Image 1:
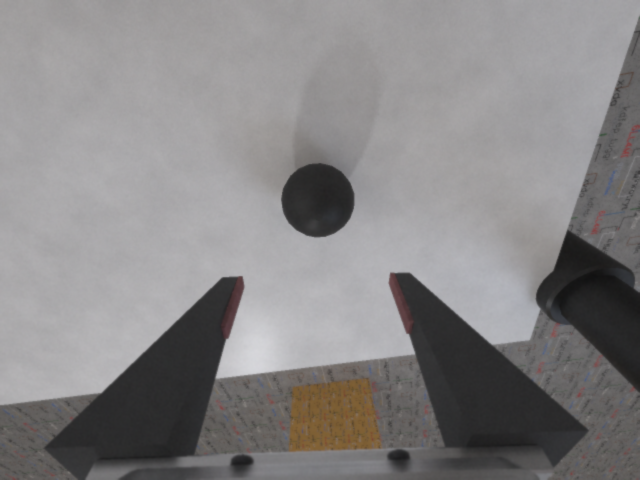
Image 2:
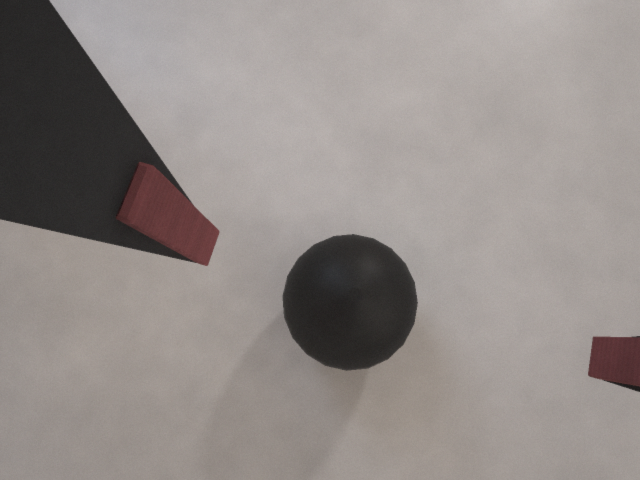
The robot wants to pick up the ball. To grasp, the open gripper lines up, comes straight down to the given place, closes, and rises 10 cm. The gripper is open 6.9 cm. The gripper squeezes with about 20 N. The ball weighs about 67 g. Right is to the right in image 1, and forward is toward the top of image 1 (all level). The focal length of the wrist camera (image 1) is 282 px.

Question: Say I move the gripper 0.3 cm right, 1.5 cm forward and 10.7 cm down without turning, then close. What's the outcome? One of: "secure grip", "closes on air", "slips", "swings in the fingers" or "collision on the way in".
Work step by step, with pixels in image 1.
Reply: Open fingertips: (273, 175) and (362, 174)
Their height above the table: 3.2 cm
Way in: clear.
The fingers overlap it by 2.0 cm from their tips.
They meet a corner or a slope.
That's too steep for friction to hold.
Answer: slips

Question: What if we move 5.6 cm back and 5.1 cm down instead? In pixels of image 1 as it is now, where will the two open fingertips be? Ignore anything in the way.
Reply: (269, 295) and (363, 292)

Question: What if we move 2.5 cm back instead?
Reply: (250, 318) and (382, 315)

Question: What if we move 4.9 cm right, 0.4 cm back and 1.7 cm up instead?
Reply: (350, 312) and (507, 307)

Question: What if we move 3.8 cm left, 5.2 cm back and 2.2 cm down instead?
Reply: (202, 322) and (311, 320)

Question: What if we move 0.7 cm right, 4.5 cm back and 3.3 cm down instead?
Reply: (275, 301) and (379, 299)

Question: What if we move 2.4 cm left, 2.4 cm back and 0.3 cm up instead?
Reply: (201, 322) and (337, 318)

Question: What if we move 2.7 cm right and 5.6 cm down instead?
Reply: (303, 224) and (410, 222)

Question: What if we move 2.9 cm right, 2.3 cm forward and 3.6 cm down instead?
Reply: (305, 204) and (431, 201)
